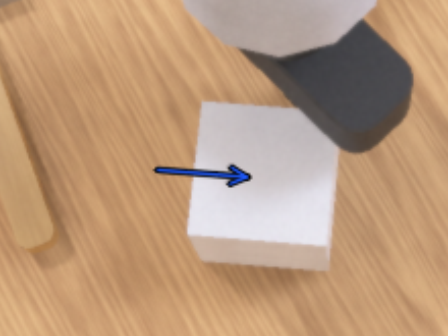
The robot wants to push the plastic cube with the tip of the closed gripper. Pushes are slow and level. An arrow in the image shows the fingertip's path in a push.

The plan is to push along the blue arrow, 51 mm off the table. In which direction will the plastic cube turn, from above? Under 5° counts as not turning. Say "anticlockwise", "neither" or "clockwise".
neither
